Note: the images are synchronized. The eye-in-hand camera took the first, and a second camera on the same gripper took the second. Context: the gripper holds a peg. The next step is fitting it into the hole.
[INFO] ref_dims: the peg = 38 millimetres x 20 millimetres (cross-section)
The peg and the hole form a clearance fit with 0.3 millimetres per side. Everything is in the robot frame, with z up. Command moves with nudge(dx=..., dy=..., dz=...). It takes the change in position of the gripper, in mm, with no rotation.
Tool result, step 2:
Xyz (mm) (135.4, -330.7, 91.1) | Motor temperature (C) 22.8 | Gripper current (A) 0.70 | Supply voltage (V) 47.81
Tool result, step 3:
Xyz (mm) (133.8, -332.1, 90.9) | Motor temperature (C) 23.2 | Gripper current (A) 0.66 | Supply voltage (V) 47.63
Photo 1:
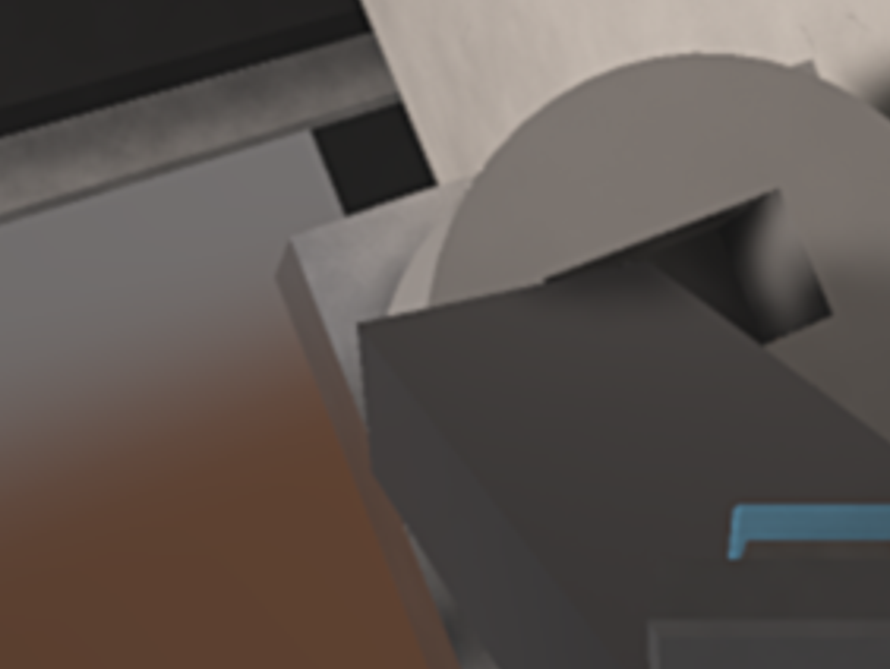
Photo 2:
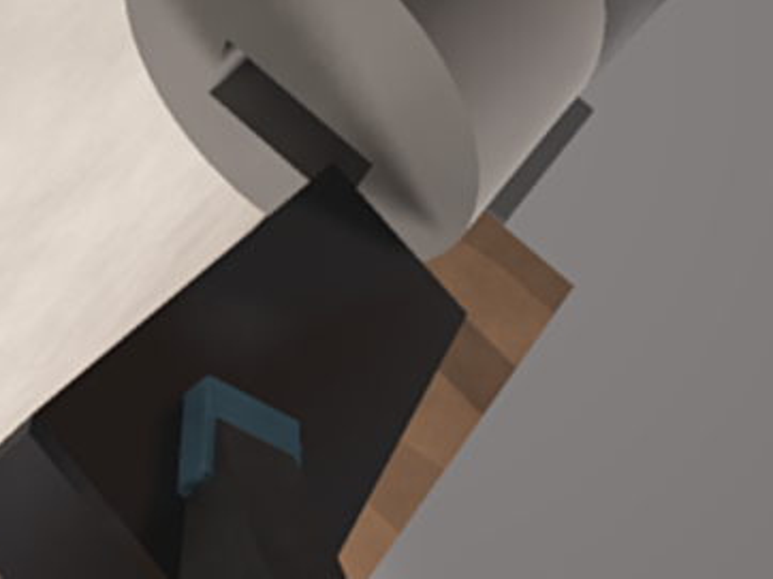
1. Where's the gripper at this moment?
(133.8, -332.1, 90.9)
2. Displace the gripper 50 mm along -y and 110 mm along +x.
nudge(dx=110.0, dy=-50.0, dz=0.0)
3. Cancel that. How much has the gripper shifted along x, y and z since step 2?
(-1.6, -1.4, -0.2)
